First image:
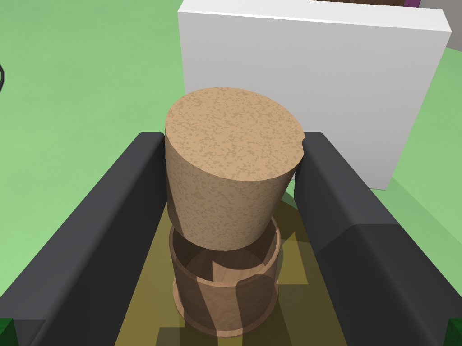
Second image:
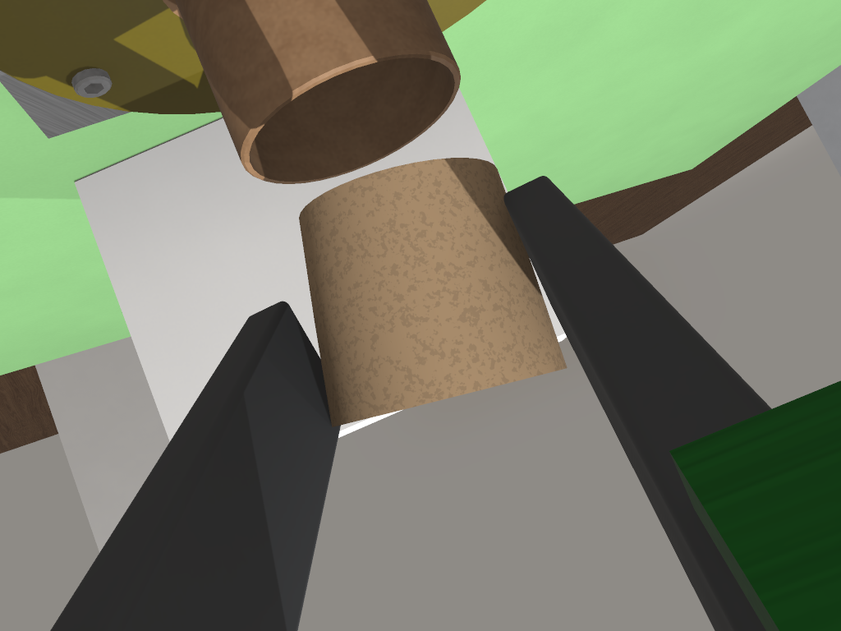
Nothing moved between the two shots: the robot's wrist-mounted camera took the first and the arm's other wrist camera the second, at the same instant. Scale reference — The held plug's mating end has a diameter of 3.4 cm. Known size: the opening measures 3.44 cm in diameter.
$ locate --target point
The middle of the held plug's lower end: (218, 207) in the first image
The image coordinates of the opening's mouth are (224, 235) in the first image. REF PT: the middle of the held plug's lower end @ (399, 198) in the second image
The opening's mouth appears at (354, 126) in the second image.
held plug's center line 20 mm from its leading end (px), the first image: (229, 161)
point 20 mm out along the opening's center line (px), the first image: (223, 196)
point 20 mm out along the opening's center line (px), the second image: (404, 239)
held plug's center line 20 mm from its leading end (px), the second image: (430, 322)
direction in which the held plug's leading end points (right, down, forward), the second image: [-0.24, -0.96, 0.11]
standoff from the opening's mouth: 13.4 mm
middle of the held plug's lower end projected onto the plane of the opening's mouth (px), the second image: (365, 123)
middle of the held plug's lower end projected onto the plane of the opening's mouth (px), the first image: (219, 232)
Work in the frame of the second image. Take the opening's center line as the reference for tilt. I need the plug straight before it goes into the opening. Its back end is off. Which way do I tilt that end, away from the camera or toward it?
Toward the camera.
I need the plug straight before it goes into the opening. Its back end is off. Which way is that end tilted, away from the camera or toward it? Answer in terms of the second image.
Away from the camera.
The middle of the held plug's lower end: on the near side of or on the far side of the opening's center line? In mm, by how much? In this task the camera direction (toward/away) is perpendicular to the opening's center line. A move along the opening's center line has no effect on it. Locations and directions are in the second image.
0.8 mm to the far side
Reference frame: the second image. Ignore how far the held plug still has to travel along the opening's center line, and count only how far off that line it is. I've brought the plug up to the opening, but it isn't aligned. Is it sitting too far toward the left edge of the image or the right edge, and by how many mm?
The right edge, 1.8 mm
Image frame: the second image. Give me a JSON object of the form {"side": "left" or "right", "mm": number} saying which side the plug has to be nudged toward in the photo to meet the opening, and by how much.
{"side": "left", "mm": 1.8}
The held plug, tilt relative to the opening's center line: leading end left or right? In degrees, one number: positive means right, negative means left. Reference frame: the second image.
+9.4
